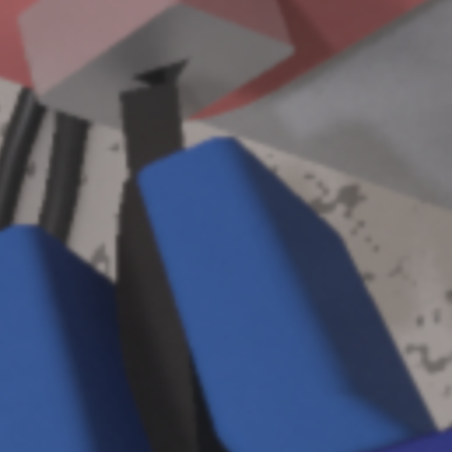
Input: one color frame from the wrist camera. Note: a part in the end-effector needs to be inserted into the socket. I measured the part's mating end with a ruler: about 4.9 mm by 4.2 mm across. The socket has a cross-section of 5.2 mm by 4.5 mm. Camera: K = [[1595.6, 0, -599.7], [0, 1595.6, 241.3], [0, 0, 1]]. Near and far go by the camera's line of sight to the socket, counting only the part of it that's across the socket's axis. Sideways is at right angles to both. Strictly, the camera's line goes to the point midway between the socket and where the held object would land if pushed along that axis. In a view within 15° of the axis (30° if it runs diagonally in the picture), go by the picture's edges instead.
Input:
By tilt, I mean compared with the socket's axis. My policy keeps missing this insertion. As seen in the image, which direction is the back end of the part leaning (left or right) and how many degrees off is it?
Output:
Left, 8 degrees
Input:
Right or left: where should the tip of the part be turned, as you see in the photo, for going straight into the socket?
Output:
left
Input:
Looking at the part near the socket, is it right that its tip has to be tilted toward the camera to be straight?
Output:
No
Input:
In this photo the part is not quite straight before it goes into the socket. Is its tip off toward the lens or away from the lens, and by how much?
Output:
Toward the lens, 7°
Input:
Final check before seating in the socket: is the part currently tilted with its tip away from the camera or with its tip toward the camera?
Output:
It is tilted with its tip 7° toward the camera.
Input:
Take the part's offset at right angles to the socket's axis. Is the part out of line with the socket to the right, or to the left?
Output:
left
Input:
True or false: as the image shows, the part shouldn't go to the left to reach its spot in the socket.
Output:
True
